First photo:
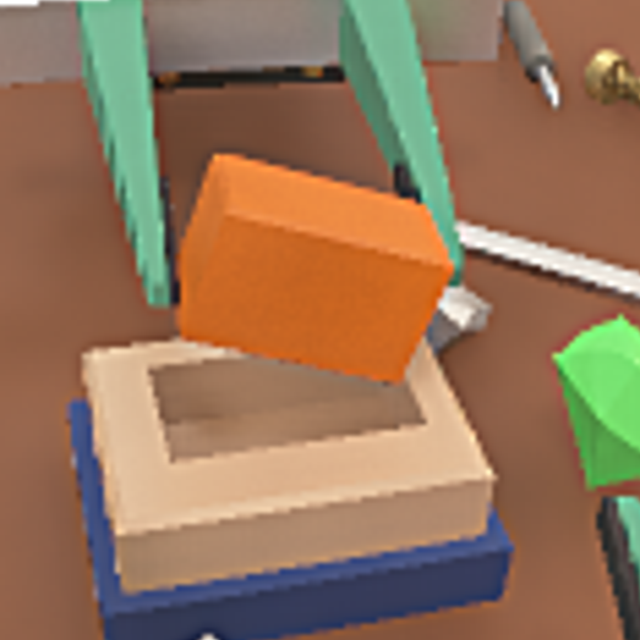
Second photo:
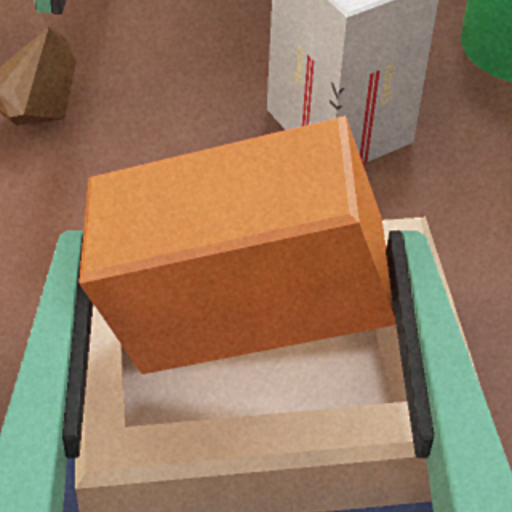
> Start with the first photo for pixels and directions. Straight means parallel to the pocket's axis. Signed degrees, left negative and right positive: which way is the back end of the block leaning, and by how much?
+18.3°
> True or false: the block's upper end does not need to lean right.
true
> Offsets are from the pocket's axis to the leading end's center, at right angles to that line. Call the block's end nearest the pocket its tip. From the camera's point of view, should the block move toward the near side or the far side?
Toward the near side.
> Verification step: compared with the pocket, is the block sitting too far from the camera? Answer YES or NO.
YES
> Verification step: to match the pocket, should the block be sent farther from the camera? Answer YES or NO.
NO
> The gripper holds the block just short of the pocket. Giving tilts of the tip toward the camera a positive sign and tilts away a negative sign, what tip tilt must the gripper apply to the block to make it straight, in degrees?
-4.4°
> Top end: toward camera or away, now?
away
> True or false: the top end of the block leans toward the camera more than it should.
False
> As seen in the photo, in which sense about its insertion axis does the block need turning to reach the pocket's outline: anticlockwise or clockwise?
anticlockwise
